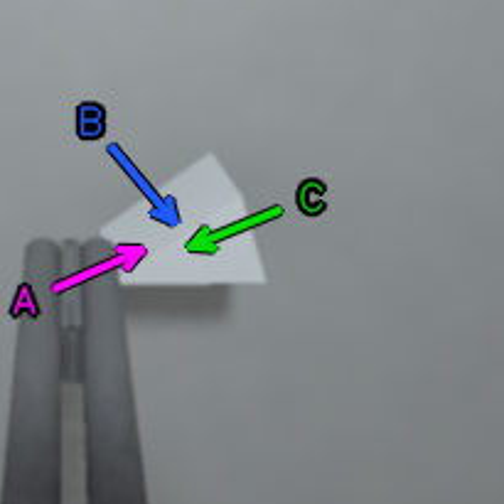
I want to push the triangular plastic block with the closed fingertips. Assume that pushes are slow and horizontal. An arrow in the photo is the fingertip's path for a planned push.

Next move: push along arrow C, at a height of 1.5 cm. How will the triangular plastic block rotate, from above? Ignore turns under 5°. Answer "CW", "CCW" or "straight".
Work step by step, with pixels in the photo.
The push goes from [278, 210] to [191, 246].
In the photo, it goes mostly left.
The center of mass is at [191, 227]. Projected to the push's height, it's at [188, 221].
The push's line passes below the center of mass.
Pushing left, below the center of mass, turns it clockwise.
Answer: CW
